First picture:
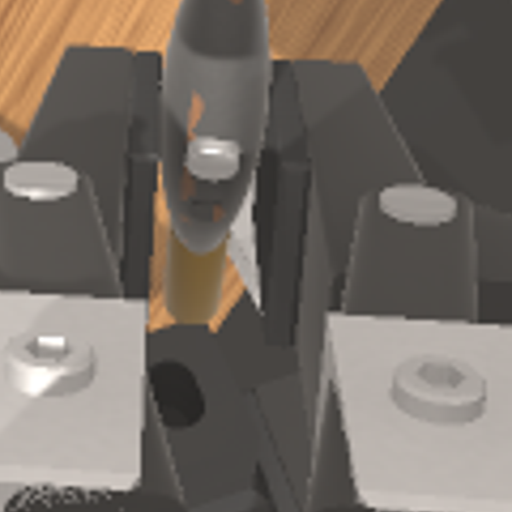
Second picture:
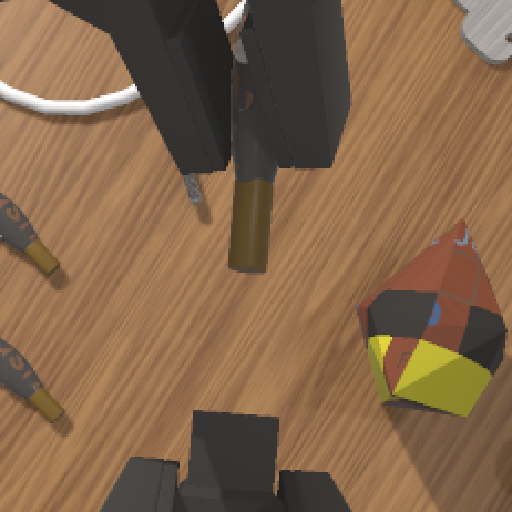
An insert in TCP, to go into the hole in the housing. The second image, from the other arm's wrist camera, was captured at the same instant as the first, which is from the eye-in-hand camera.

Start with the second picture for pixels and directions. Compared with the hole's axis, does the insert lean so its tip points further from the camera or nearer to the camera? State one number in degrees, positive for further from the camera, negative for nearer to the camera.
0.4

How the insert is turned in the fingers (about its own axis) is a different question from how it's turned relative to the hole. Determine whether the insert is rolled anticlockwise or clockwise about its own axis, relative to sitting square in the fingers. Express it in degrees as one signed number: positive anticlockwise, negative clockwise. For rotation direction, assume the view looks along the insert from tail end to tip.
0.0

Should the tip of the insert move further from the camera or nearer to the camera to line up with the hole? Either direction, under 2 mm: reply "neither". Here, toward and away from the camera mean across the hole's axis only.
neither

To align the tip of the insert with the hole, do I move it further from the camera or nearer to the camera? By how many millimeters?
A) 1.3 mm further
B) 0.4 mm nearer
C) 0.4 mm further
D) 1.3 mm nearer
A

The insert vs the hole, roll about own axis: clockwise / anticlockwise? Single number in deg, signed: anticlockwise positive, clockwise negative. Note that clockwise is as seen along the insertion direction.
-24.0

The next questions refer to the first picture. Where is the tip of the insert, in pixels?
(192, 290)

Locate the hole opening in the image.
(174, 394)

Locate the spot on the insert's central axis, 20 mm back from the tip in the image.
(206, 162)

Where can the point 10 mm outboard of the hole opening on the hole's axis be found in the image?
(179, 344)

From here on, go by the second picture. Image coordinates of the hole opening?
(234, 413)

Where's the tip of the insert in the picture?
(247, 270)

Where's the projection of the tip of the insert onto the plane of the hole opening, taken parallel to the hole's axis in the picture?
(234, 413)

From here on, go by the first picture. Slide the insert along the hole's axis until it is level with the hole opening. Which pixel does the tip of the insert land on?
(179, 404)

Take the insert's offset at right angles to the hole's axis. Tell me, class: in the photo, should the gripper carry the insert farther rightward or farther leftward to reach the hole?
It should carry it farther leftward.
